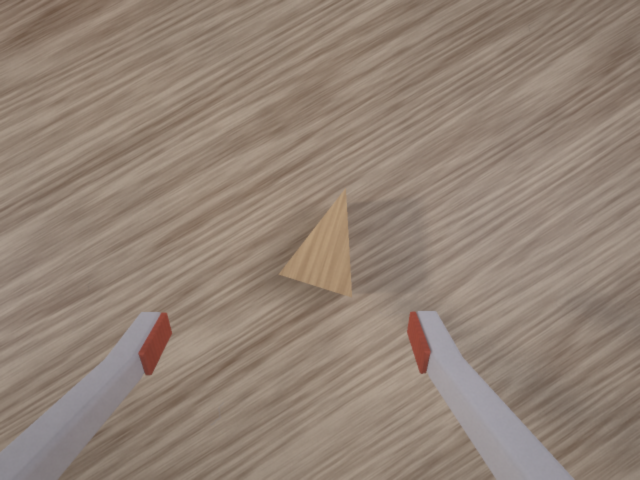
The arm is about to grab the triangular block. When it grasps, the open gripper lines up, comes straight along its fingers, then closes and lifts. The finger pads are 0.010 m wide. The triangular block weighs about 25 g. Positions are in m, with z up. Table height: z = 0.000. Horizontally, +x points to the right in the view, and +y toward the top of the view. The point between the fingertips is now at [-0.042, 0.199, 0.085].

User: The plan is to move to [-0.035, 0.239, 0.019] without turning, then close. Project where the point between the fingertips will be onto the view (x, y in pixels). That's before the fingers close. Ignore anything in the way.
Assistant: [312, 238]

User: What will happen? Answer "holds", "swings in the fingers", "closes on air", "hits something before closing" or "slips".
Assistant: holds

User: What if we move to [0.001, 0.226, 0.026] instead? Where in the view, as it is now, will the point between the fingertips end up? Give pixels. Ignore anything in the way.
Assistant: [376, 259]

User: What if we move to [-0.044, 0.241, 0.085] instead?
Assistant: [287, 214]
